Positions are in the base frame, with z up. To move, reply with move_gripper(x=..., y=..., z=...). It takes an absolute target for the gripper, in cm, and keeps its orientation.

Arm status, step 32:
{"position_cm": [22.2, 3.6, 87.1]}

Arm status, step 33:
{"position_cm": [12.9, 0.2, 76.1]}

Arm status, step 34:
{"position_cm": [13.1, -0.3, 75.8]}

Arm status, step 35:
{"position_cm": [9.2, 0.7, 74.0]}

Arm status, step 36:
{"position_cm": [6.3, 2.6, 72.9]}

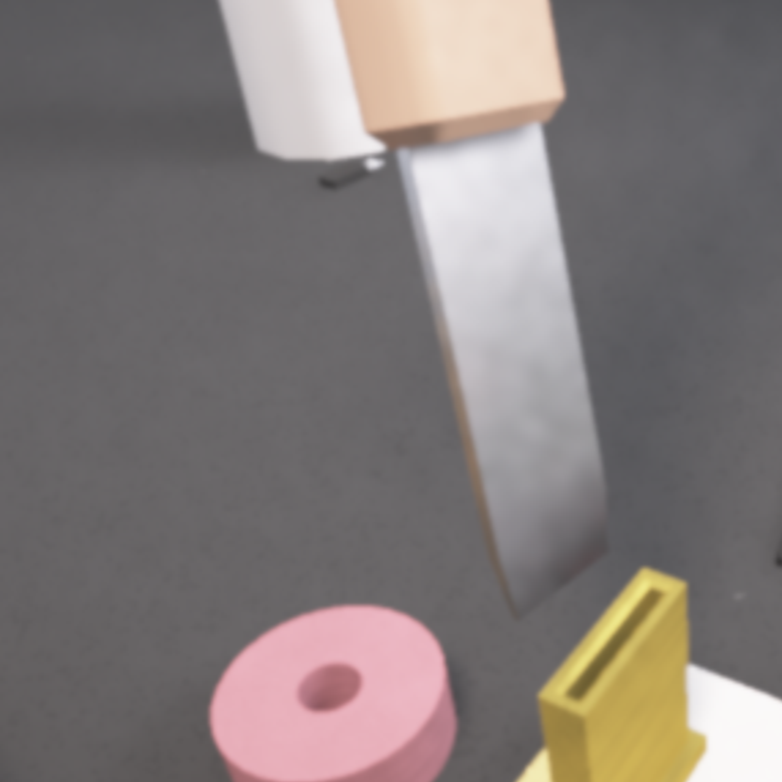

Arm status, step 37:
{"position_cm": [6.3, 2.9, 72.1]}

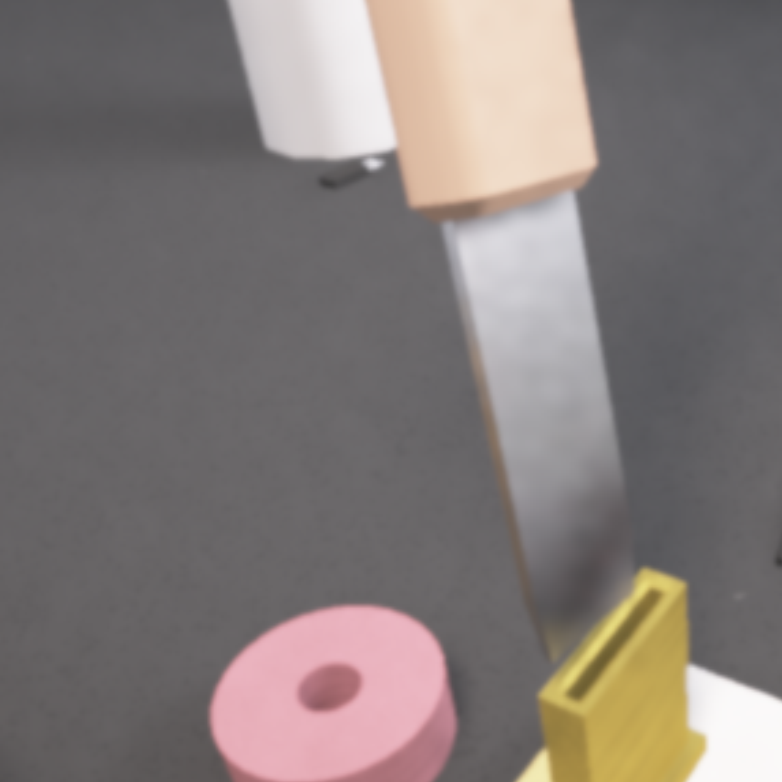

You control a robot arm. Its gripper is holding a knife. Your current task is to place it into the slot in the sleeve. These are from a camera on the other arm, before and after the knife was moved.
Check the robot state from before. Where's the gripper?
[6.3, 2.9, 72.1]

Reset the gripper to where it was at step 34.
move_gripper(x=13.1, y=-0.3, z=75.8)

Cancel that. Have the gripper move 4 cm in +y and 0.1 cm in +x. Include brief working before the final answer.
Now at [6.3, 2.9, 72.1]
Move by [0.1, 4.0, 0.0]
x: 6.3 + 0.1 = 6.4
y: 2.9 + 4.0 = 6.9
z: 72.1 + 0.0 = 72.1
Final answer: move_gripper(x=6.4, y=6.9, z=72.1)
